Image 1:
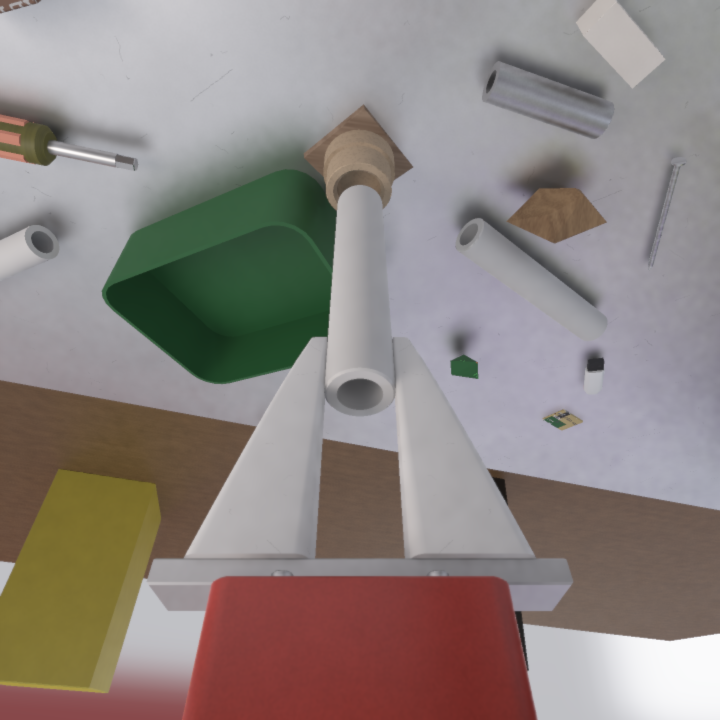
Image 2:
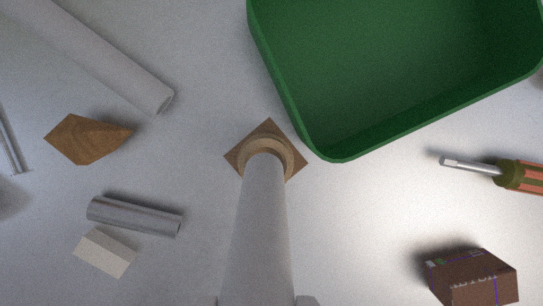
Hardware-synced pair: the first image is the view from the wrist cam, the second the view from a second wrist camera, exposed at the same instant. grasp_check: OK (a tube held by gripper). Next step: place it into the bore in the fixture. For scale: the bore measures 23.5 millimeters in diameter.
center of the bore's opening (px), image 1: [358, 192]
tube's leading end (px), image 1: [359, 206]
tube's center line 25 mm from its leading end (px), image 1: [359, 230]
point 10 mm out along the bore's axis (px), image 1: [358, 204]
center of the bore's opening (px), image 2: [265, 165]
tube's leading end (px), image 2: [264, 170]
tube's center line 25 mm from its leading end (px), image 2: [263, 189]
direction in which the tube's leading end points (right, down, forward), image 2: [0.00, -0.34, 0.94]
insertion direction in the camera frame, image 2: [-0.01, -0.12, 0.99]
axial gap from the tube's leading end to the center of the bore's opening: 13 mm
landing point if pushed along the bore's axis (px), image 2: [264, 167]
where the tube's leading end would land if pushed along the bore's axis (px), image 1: [360, 190]
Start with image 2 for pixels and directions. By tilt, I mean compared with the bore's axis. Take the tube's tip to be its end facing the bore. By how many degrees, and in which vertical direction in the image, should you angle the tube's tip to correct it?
13° down
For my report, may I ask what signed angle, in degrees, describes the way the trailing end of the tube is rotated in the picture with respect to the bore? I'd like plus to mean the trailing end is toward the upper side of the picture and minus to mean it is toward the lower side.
-13°
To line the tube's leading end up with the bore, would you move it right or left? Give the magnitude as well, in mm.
1 mm right
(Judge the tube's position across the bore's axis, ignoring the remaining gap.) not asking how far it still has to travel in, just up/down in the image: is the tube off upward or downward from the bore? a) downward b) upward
a
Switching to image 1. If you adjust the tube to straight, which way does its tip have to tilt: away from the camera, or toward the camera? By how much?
Toward the camera, 13 degrees
